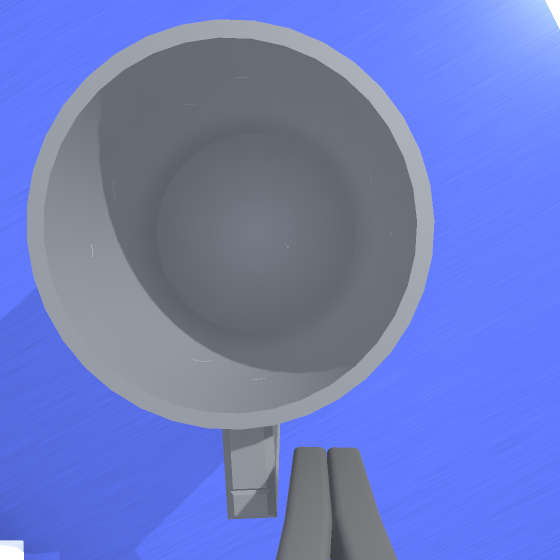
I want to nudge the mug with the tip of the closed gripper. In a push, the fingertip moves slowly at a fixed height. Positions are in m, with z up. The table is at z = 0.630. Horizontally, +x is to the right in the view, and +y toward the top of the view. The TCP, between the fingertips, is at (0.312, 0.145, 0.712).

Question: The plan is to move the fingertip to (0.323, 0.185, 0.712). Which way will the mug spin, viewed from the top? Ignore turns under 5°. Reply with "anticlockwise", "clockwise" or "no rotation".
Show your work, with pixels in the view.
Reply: The push goes from (325, 473) to (372, 305).
In the view, it goes mostly up.
The center of mass is at (250, 252). Projected to the push's height, it's at (237, 257).
The push's line passes right of the center of mass.
Pushing up, right of the center of mass, turns it counterclockwise.
Answer: anticlockwise

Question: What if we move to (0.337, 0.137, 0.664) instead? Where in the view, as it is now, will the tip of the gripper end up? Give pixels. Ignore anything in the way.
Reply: (390, 430)

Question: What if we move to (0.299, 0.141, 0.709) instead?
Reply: (270, 482)

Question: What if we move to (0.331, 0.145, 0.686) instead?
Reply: (385, 432)

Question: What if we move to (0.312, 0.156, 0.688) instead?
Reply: (318, 395)

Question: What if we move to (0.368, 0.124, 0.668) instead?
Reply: (485, 474)

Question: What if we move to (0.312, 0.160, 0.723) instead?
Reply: (329, 429)
